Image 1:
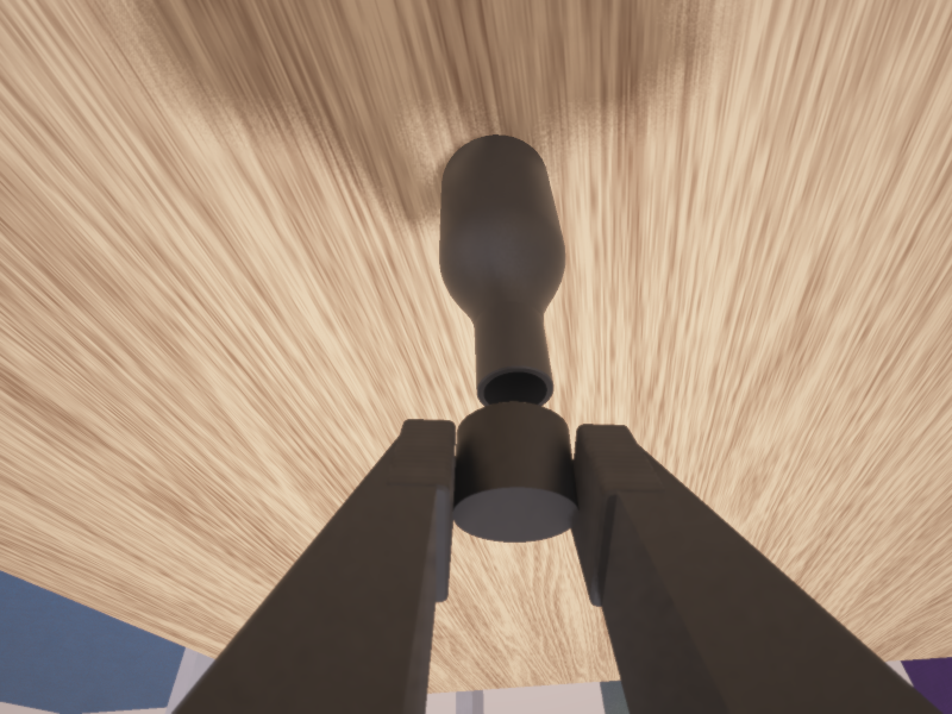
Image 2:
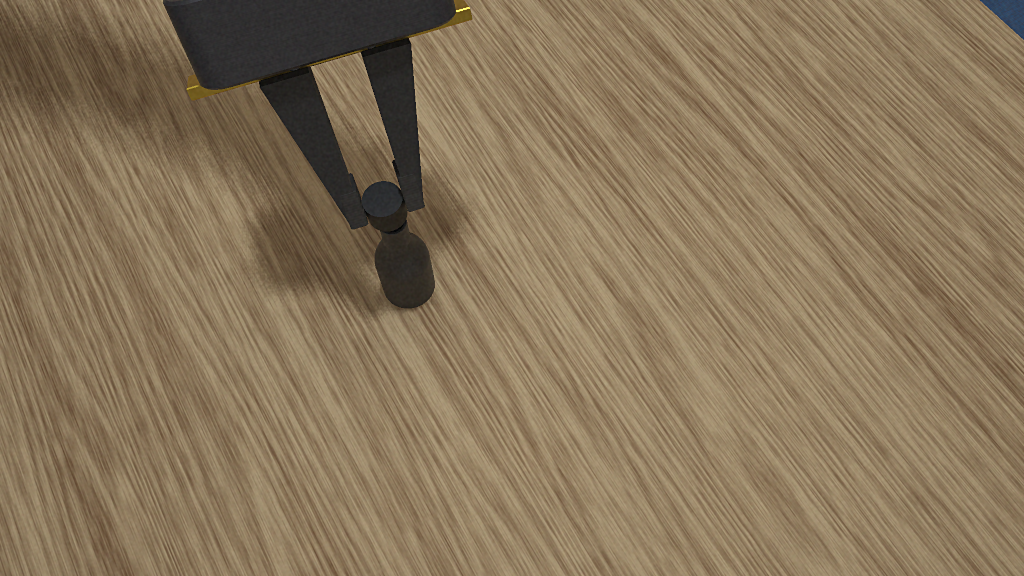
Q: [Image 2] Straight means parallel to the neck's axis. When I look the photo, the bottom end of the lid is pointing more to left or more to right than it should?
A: right
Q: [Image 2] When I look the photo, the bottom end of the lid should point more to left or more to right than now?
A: left
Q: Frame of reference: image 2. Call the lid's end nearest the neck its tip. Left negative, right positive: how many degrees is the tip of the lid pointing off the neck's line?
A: 2.5°
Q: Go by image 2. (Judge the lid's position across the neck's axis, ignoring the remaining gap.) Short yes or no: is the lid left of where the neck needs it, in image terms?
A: Yes
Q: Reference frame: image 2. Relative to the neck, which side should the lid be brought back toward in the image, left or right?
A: Right
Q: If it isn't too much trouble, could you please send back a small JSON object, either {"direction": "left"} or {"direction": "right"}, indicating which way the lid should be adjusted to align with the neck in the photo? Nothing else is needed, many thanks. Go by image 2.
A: {"direction": "right"}
